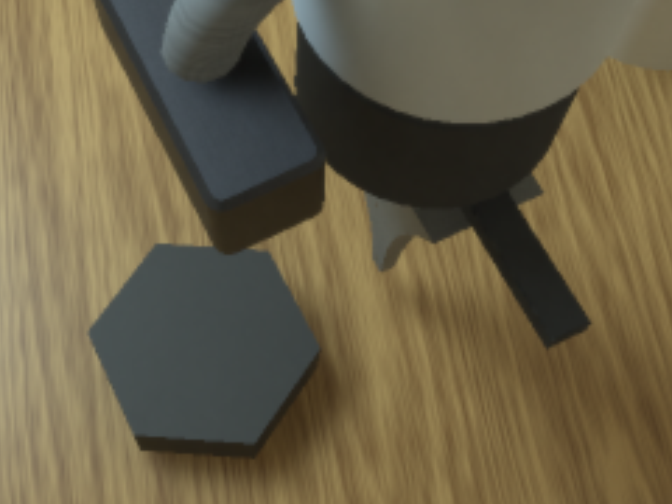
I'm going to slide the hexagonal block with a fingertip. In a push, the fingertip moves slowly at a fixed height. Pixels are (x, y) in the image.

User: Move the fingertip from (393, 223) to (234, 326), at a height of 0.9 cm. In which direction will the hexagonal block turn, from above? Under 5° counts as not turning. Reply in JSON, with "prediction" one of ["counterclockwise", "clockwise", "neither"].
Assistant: {"prediction": "neither"}

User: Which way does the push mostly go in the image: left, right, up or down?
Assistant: left
